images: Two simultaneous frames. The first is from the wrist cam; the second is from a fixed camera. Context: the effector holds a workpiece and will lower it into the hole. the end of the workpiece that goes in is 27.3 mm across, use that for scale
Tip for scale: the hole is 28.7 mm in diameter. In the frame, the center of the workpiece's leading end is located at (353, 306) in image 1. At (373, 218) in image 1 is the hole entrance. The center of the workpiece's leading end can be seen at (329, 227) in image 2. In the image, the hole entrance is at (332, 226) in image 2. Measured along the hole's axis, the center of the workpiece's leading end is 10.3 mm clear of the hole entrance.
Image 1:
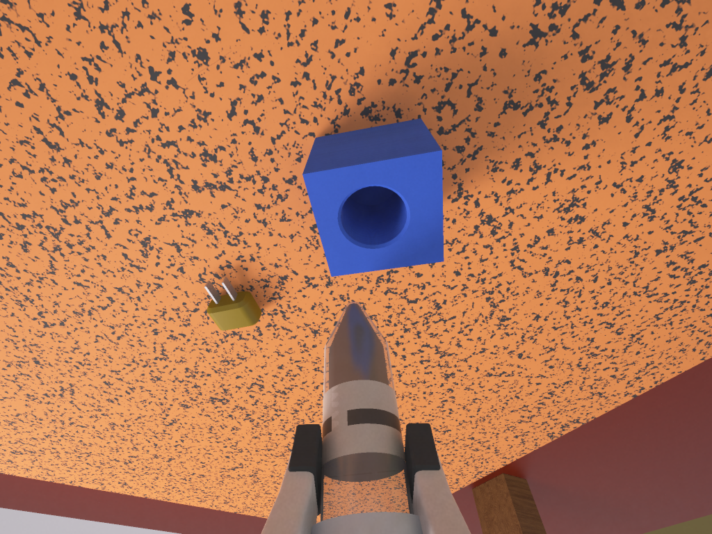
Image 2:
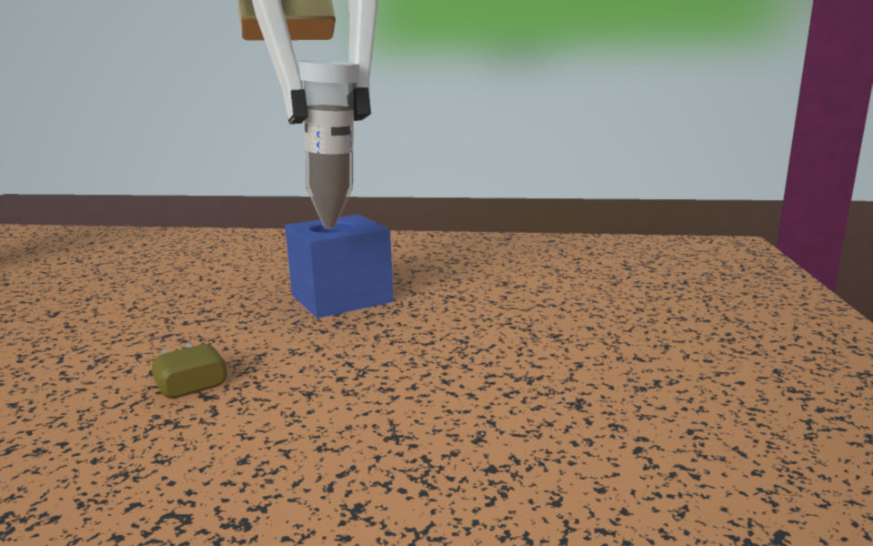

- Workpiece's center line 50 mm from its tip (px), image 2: (329, 143)
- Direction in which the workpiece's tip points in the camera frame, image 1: [-0.05, -0.66, 0.75]
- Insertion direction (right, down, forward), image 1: [0.00, -0.60, 0.80]
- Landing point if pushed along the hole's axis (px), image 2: (330, 243)
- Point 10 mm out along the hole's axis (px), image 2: (331, 212)

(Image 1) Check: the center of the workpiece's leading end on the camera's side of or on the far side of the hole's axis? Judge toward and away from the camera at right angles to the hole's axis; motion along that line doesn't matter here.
Far side

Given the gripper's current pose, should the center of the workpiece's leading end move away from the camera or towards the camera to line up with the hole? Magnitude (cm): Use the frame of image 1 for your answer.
Towards, 4.2 cm

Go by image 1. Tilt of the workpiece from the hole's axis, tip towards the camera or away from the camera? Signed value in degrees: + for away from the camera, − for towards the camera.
-5

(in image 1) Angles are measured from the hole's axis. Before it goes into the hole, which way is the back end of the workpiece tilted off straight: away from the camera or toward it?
The back end is tilted 5° away from the camera.

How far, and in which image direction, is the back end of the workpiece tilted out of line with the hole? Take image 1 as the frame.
3° to the right

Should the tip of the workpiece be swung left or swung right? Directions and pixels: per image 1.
It should be swung right.
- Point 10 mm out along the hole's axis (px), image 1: (374, 230)
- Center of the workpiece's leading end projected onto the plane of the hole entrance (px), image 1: (353, 291)
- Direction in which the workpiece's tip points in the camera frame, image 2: [-0.06, 0.93, 0.36]

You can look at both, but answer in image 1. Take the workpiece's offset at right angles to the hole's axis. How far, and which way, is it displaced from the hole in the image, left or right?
10 mm left

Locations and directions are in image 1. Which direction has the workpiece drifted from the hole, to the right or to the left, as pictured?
It has drifted to the left.
